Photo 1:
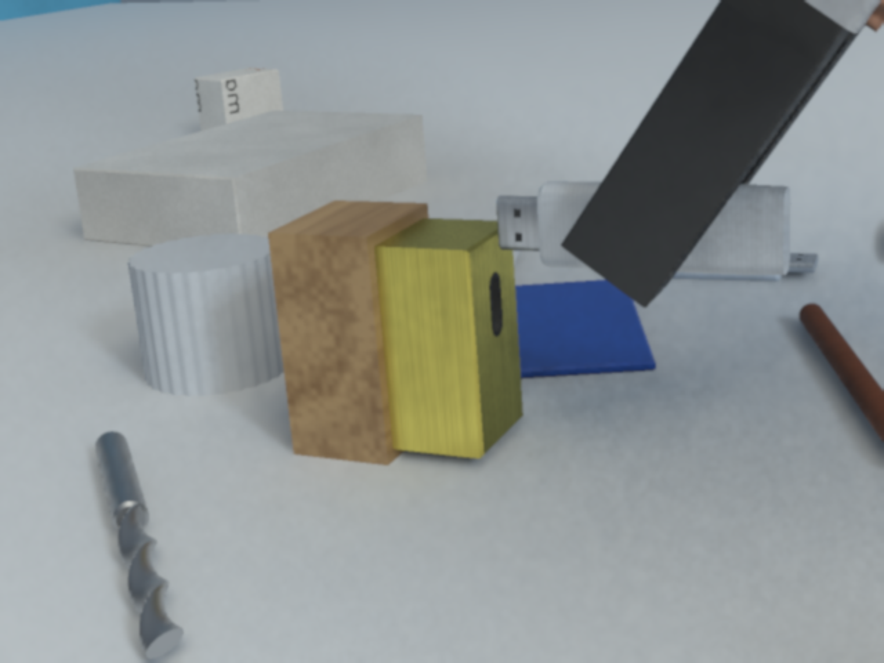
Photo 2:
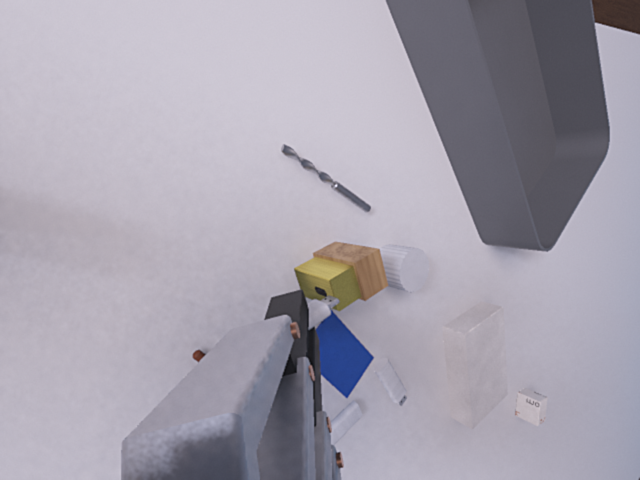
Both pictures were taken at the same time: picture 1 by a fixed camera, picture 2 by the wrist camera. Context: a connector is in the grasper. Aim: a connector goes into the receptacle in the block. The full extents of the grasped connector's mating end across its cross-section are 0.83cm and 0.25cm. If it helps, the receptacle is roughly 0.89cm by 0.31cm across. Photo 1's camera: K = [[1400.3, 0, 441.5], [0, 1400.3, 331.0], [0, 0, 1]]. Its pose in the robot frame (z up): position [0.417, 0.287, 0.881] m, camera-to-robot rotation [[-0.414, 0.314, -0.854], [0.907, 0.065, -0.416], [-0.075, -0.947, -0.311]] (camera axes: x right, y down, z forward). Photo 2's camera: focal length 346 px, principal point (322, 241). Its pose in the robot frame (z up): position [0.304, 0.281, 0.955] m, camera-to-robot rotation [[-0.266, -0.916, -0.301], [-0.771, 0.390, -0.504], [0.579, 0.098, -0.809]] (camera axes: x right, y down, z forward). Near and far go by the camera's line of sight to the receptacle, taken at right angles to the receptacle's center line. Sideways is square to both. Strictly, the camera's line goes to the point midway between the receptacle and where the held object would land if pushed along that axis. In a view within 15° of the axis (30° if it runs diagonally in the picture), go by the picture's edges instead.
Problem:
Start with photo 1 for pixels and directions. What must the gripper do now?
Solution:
Swing the connector's rear end 2° toward the viewer, pivoting on its tip. Move the connector 12.3 mm toward the bottom of the picture and 4.0 mm away from the viewer. Then push it straight in.
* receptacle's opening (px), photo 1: (496, 304)
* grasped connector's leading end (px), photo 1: (499, 222)
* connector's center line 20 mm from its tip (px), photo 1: (630, 226)
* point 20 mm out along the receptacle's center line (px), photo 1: (621, 312)
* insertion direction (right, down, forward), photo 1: [-0.91, -0.06, 0.42]
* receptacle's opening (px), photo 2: (320, 291)
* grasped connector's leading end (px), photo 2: (334, 298)
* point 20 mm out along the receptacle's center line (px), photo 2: (287, 311)
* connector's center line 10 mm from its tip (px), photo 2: (317, 309)
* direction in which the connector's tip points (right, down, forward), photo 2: [0.76, -0.43, 0.49]
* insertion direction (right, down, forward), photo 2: [0.77, -0.39, 0.50]
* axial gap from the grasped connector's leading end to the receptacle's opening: 1.6 mm
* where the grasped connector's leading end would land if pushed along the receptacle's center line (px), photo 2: (336, 297)
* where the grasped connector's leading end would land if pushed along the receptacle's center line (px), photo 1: (489, 222)
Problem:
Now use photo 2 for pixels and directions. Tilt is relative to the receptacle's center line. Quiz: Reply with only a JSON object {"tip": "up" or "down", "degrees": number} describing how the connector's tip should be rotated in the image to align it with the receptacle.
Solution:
{"tip": "down", "degrees": 2}
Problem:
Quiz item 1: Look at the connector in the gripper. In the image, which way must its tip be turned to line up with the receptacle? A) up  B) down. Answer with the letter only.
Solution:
B
